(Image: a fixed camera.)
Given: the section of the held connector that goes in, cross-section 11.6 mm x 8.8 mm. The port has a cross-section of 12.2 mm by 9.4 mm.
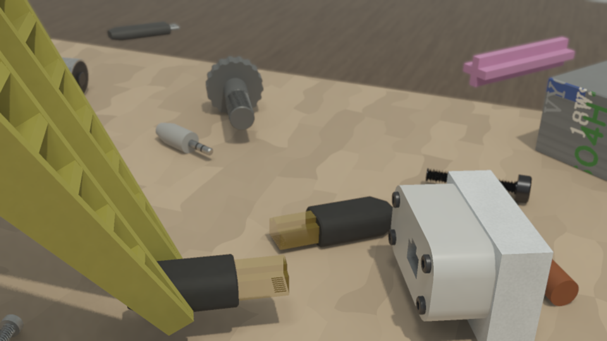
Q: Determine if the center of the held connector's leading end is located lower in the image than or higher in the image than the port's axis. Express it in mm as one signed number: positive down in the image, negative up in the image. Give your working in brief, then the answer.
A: Leading end at [286, 274], port at [412, 258]
Gap along the axis ≈ 39.0 mm
Pushed straight in, it lands at [413, 269]
Its miss has a component of 10.8 px down in the image
Scale that way ≈ 3.31 px/mm
Offset = 10.8 / 3.31 = 3.3 mm
Final answer: 3.3
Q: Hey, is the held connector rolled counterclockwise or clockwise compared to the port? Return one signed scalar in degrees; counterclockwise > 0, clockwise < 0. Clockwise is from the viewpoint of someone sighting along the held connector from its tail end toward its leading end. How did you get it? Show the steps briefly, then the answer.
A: Across its leading end, its midline runs from [286, 262] to [286, 286]
Matched to the port, that would run from [286, 262] to [286, 286]
So it's rolled about 0°
Final answer: 0
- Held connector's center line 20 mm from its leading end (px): [218, 281]
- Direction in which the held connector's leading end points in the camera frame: [0.98, -0.08, 0.17]
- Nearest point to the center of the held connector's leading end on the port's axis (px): [285, 263]
